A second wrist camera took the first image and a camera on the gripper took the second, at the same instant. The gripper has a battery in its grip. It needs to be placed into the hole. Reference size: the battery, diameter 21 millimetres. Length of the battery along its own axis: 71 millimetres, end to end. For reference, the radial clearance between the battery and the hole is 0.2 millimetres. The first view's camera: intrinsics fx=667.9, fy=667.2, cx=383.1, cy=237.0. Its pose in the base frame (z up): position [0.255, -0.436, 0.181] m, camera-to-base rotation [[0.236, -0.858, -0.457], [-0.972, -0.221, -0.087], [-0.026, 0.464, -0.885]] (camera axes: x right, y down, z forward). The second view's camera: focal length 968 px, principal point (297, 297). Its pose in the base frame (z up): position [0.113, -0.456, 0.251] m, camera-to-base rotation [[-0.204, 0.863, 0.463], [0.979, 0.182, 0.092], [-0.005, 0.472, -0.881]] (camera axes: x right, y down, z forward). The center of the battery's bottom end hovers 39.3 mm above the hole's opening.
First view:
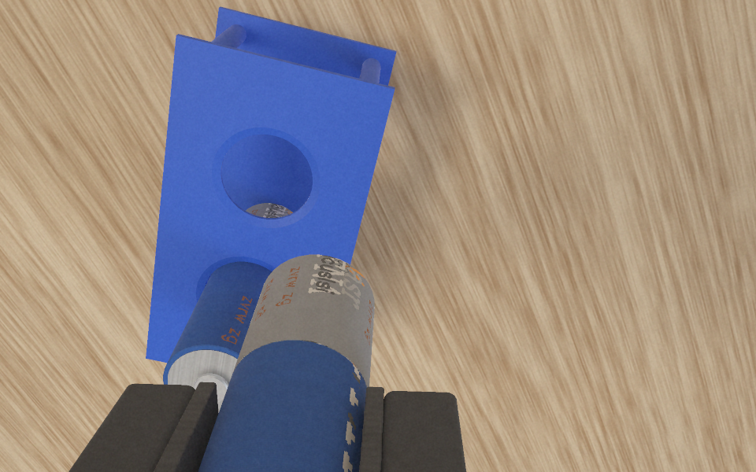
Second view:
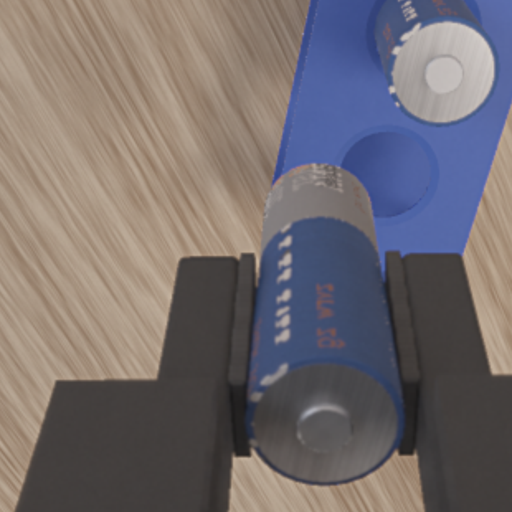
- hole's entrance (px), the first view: (266, 179)
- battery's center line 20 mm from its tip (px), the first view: (303, 372)
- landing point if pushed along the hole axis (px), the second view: (315, 146)
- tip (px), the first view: (318, 302)
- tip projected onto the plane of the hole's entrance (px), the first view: (336, 211)
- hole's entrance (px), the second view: (385, 176)
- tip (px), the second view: (317, 213)
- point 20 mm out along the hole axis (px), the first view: (248, 217)
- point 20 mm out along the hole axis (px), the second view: (392, 210)
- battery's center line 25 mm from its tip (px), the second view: (319, 271)
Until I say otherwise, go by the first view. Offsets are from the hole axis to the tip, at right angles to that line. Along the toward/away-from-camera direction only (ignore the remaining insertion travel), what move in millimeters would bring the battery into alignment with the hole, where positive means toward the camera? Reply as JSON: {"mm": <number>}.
{"mm": 2}
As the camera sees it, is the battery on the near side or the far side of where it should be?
the far side
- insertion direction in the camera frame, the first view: [0.03, -0.46, 0.89]
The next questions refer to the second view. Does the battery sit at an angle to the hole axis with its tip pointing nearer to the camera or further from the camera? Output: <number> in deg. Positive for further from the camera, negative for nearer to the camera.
0
